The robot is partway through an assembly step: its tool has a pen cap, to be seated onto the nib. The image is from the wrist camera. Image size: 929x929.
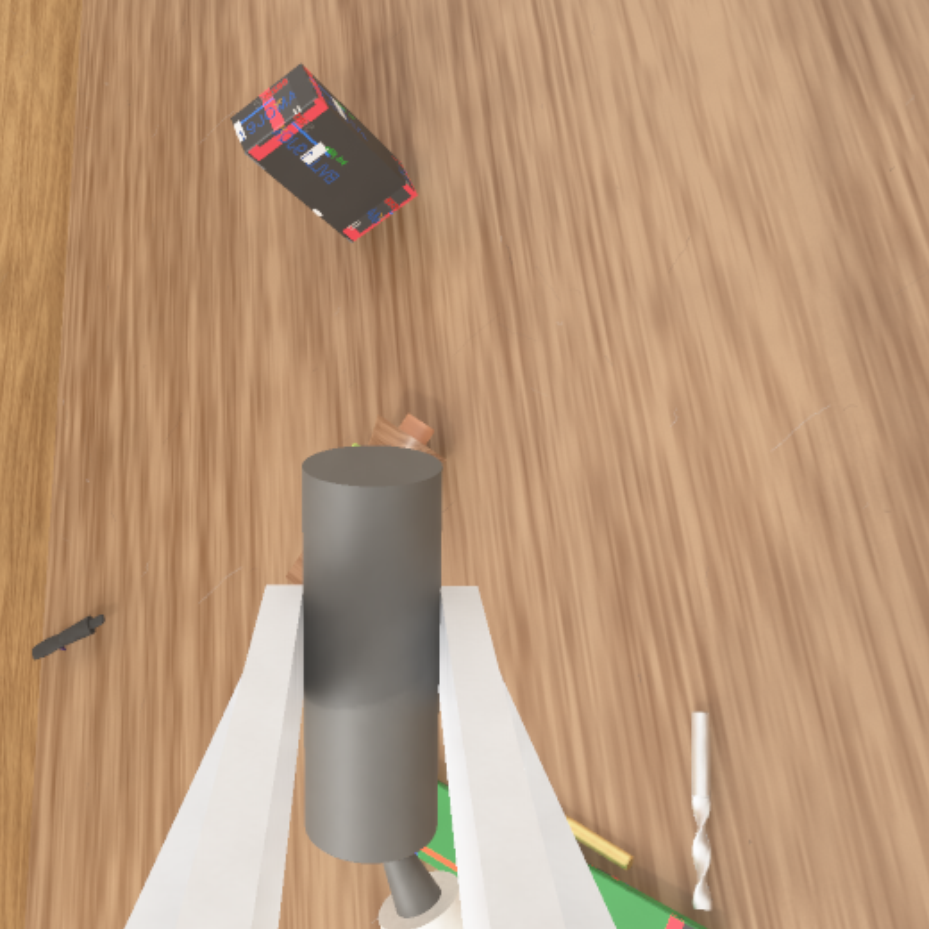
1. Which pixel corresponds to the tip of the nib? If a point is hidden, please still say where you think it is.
[393, 848]
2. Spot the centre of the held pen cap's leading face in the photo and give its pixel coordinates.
[371, 824]
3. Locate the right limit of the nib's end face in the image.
[407, 841]
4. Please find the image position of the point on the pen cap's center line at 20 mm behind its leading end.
[371, 671]
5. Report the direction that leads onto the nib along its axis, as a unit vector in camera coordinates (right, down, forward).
[0.41, 0.91, 0.11]
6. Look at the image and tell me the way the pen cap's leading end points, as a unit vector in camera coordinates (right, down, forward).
[0.00, 0.98, 0.19]
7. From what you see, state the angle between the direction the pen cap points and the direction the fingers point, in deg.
90
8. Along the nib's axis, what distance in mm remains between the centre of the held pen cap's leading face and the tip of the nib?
4.6 mm
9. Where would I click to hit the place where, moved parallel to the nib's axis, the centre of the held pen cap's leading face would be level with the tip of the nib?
[386, 857]
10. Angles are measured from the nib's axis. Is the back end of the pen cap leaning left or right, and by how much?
Right, 23°
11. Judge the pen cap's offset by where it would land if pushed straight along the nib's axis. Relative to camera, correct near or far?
Far
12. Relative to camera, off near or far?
Near
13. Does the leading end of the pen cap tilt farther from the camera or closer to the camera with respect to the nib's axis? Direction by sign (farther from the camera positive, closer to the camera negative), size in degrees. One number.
10
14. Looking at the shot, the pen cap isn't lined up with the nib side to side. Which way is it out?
Left
